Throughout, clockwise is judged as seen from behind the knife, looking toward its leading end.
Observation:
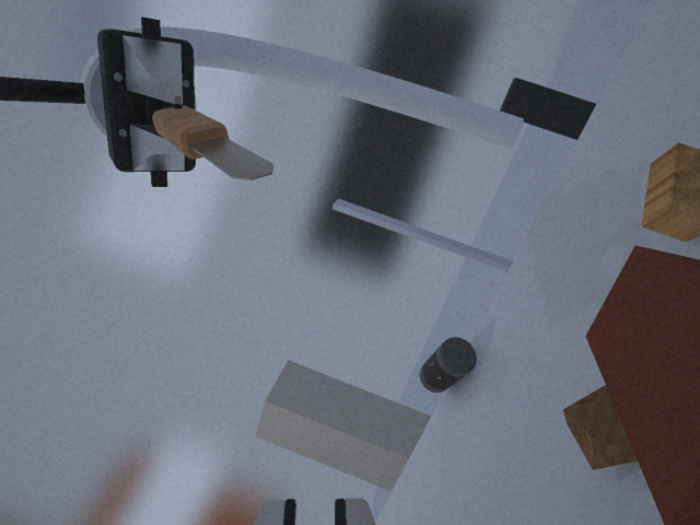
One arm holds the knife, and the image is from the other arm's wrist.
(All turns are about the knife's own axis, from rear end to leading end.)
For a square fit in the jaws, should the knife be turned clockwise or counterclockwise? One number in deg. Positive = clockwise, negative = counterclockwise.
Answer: -15
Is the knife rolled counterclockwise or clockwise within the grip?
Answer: Clockwise
